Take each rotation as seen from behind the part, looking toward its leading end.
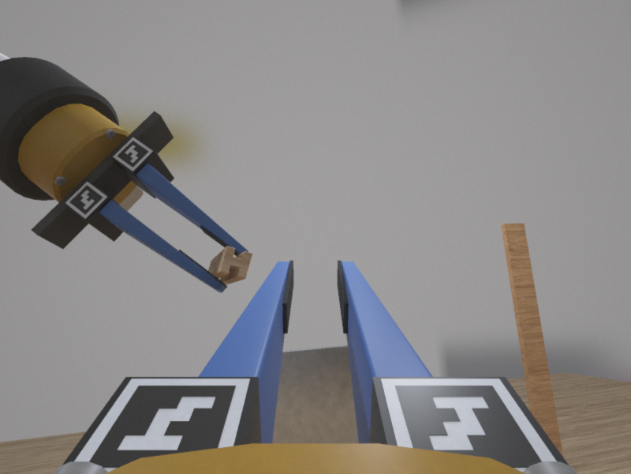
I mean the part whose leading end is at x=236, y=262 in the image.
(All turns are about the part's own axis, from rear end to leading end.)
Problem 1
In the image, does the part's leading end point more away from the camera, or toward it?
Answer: toward
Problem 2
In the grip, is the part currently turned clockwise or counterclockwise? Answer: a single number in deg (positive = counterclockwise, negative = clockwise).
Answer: -23
